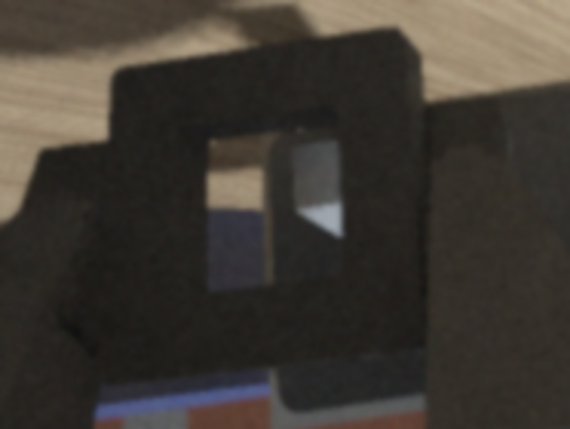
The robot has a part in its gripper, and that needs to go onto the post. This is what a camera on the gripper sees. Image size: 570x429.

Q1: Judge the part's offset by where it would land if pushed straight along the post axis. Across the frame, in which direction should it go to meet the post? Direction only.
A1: right

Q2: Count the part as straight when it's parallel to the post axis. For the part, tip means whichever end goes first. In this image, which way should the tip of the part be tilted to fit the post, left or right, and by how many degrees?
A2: Left, 5.6 degrees

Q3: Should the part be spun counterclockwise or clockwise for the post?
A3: Counterclockwise

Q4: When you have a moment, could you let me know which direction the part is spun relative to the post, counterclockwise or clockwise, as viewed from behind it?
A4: Clockwise

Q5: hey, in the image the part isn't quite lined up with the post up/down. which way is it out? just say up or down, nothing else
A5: down
